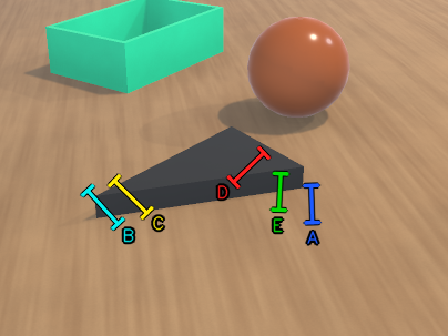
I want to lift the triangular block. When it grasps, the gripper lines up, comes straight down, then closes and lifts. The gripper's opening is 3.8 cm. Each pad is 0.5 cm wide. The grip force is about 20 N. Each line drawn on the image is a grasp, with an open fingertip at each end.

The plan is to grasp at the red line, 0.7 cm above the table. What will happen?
A finger hits the triangular block on the way in.
